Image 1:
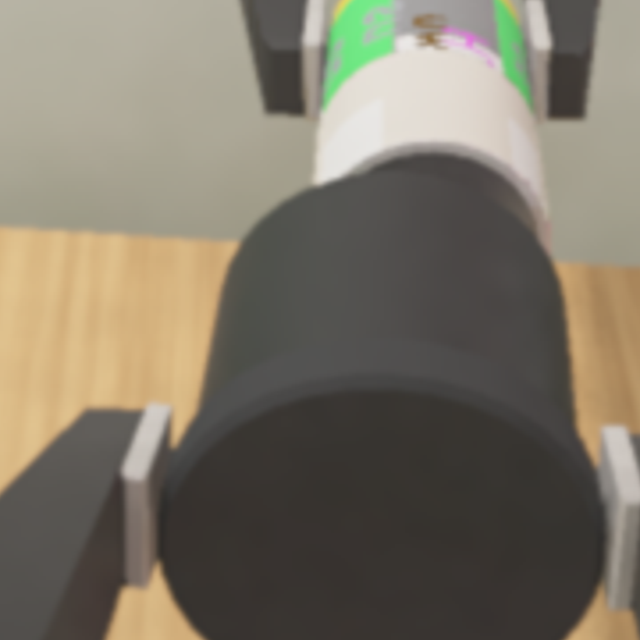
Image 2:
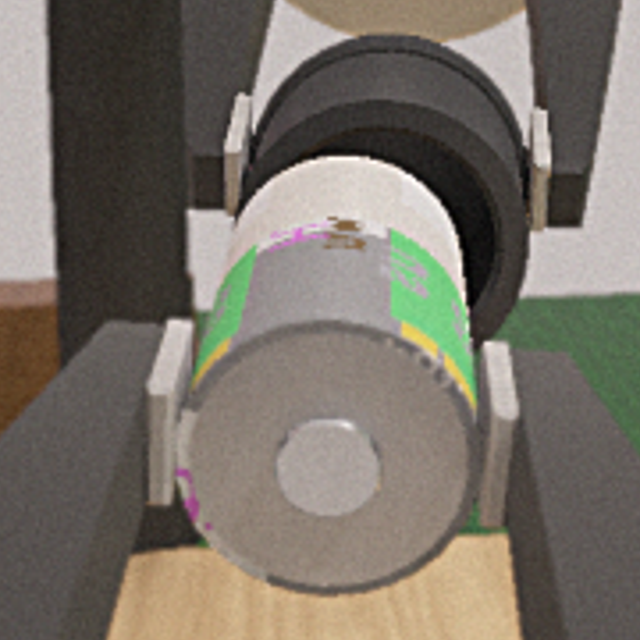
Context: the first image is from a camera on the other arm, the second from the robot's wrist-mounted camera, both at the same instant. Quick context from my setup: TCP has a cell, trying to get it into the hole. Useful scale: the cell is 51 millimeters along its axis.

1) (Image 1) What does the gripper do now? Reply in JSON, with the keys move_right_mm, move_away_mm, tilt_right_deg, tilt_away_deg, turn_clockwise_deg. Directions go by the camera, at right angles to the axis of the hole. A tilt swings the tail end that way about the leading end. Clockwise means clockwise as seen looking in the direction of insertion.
{"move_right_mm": -3.7, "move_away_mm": 1.2, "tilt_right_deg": 1, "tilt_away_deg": -1, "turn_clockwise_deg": 0}
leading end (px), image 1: (430, 249)
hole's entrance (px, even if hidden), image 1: (392, 324)
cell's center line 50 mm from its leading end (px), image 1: (424, 52)
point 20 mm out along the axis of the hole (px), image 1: (397, 222)
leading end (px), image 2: (344, 267)
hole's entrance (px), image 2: (380, 246)
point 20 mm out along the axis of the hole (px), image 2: (375, 301)
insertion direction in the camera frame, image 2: [0.04, -0.34, 0.94]
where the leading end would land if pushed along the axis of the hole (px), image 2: (349, 234)
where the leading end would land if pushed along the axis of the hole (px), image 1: (429, 316)
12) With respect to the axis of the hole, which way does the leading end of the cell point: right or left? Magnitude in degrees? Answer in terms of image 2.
left, 1°
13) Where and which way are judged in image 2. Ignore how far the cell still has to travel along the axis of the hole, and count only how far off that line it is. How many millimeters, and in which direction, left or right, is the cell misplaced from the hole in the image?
3.8 mm, left
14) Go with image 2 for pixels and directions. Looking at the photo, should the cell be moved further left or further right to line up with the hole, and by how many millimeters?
Further right, 3.8 mm
